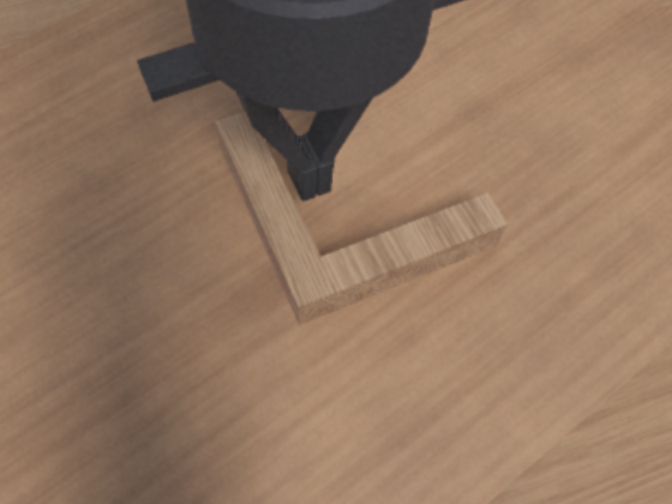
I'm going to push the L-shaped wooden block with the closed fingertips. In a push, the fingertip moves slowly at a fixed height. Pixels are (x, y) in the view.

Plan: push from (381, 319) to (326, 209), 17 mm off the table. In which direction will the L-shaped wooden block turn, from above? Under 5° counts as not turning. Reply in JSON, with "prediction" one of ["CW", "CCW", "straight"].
{"prediction": "straight"}
